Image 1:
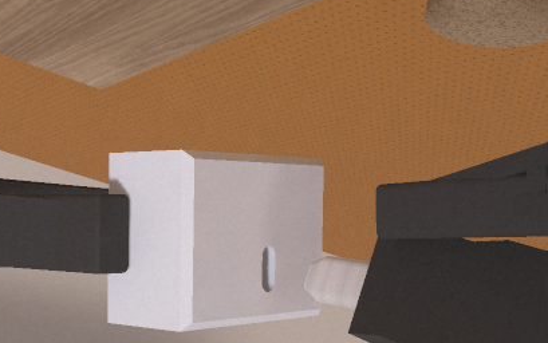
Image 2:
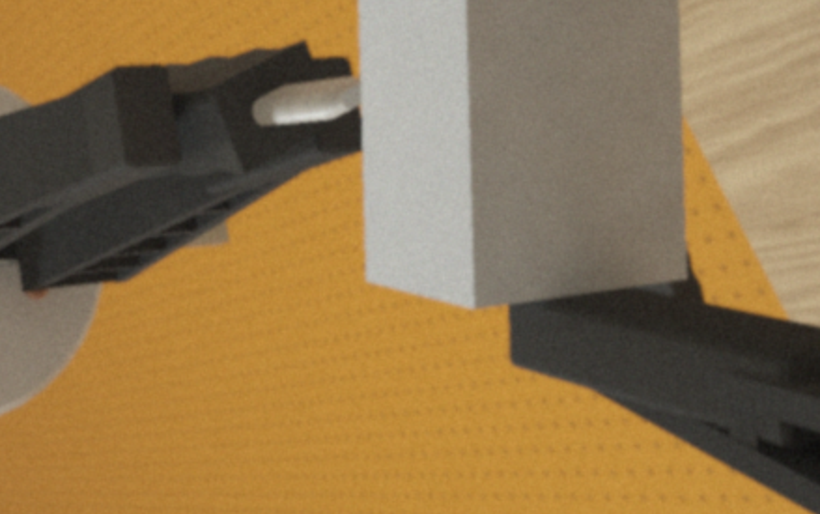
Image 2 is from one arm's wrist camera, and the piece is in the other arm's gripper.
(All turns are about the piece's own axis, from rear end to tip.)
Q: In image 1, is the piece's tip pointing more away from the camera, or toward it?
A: Away
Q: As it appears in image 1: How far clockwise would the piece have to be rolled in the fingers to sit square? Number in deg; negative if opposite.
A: -20
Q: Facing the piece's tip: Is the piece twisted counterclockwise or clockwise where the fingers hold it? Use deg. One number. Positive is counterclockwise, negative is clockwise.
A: 20
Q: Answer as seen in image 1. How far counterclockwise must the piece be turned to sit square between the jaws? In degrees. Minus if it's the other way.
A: 20
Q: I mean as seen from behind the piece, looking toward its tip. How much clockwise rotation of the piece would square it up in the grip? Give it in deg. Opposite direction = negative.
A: -20
